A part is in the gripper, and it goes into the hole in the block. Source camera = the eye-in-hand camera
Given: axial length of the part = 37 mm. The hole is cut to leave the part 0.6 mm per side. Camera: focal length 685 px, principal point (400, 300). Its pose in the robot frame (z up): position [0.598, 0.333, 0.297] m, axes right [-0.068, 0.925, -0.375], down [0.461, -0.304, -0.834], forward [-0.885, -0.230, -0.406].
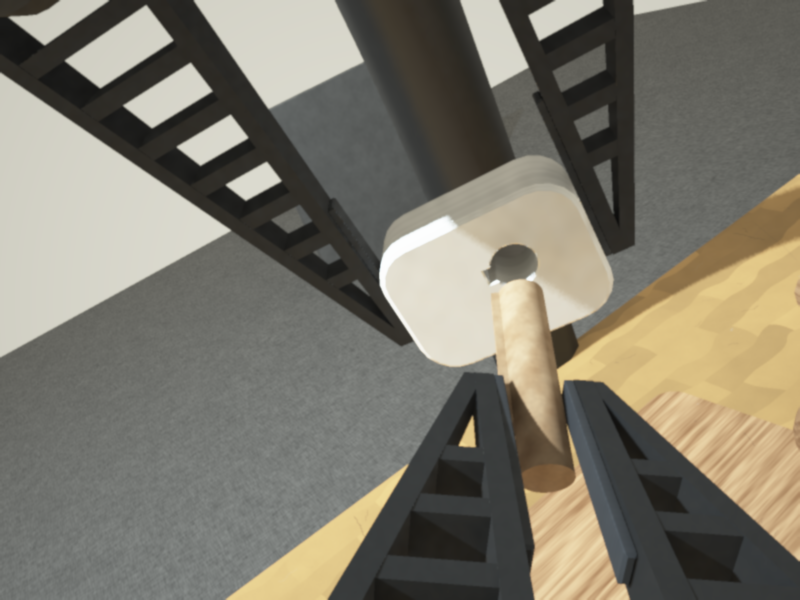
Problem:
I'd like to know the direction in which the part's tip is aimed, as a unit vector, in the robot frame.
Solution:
[-0.95, 0.08, 0.31]

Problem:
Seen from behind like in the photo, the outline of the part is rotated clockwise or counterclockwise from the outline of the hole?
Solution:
clockwise

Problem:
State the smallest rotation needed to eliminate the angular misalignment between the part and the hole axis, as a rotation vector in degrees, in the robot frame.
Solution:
[0, -13, 4]

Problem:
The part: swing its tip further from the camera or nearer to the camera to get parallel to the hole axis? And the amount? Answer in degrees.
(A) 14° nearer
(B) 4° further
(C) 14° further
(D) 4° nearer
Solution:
C

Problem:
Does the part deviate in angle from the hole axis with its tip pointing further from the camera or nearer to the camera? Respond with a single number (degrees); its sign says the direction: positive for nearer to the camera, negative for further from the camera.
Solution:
14

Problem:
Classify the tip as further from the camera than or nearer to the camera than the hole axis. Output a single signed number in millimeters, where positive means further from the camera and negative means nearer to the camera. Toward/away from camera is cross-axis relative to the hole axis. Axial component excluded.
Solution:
0

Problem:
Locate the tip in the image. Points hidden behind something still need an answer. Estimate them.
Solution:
(520, 295)

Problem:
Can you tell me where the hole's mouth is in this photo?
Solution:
(514, 265)

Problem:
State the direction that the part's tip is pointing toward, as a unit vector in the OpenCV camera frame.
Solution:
[0.02, -0.72, 0.70]

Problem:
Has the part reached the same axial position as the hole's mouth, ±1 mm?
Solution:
no

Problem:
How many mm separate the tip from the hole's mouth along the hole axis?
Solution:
11 mm

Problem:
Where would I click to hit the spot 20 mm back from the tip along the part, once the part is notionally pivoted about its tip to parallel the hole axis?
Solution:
(534, 361)

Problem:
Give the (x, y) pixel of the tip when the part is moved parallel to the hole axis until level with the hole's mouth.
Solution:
(514, 266)

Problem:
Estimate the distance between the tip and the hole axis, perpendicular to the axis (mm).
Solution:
0
